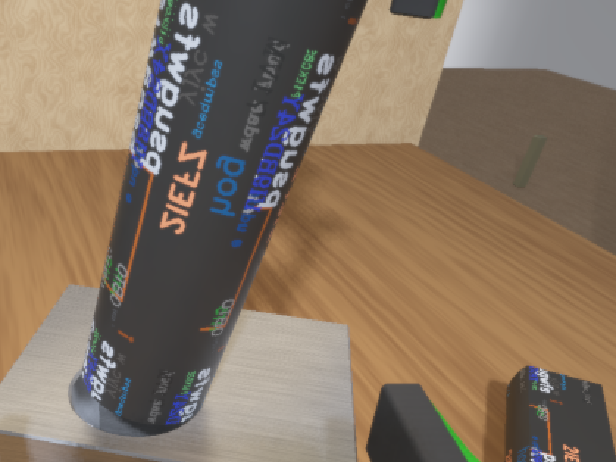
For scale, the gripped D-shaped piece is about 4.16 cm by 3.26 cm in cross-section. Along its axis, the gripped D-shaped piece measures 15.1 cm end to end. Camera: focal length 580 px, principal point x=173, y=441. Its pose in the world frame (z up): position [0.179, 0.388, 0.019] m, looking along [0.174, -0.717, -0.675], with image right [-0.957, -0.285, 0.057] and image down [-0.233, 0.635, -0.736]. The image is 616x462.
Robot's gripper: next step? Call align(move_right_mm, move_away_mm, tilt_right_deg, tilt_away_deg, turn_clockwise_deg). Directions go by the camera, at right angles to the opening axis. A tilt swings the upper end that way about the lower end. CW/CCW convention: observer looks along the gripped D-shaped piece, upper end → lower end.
align(-2.7, 1.4, -12, 1, -8)
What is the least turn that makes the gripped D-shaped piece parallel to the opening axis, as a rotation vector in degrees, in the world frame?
[-3, 12, 0]
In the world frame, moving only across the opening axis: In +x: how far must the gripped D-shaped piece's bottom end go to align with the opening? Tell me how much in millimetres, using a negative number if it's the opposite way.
+3.0
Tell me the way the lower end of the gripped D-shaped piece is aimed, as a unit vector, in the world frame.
[0.21, 0.05, -0.98]
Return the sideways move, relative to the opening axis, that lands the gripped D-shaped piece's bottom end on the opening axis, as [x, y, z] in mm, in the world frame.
[3.0, -0.5, 0.0]
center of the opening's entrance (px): x=136, y=391
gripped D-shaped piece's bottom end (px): x=144, y=382
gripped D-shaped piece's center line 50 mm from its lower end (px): x=187, y=241
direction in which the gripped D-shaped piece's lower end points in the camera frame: [-0.27, 0.70, 0.66]
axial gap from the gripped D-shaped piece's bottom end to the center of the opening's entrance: 5.1 mm
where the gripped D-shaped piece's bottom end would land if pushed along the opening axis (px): x=144, y=394
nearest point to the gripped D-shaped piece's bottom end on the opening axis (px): x=136, y=379
